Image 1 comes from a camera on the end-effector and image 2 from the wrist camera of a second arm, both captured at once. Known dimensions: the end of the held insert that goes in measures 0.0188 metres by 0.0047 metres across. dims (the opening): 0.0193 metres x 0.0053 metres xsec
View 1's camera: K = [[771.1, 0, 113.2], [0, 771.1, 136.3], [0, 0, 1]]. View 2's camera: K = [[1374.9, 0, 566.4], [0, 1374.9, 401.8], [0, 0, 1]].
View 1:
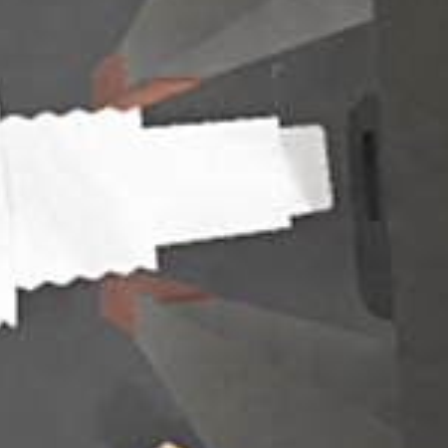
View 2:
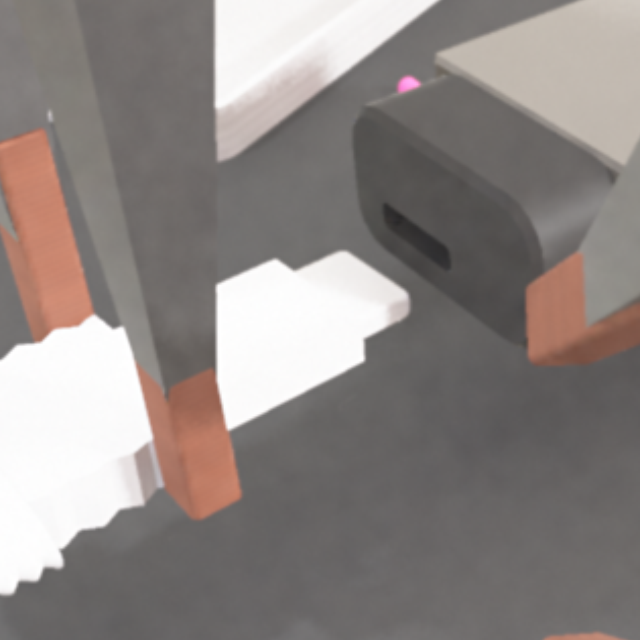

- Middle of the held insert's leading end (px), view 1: (321,167)
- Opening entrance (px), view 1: (370,175)
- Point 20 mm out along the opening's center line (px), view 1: (287,179)
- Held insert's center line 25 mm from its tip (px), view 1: (220,178)
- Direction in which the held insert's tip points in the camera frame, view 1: [0.95, -0.09, 0.31]
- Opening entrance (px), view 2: (416,237)
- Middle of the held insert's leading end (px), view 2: (375,282)
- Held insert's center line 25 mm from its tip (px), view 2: (254,339)
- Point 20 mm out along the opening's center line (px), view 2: (317,281)
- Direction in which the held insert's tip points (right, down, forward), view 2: [0.71, -0.42, 0.56]
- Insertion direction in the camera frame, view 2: [0.75, -0.42, 0.50]
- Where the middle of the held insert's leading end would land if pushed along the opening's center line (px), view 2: (410,266)
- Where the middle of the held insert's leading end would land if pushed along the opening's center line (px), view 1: (350,165)
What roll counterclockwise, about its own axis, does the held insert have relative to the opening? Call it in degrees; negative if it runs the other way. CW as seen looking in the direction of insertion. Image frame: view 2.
0
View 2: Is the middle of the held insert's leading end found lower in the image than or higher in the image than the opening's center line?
Lower
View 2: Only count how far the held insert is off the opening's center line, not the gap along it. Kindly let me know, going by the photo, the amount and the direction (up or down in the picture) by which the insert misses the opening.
Down, 4.1 mm
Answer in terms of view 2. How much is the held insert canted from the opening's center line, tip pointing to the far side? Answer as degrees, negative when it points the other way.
+4
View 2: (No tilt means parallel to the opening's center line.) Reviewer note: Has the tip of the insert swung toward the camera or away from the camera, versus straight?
The tip has swung 4° away from the camera.
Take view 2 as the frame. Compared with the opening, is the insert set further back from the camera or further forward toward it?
Further back
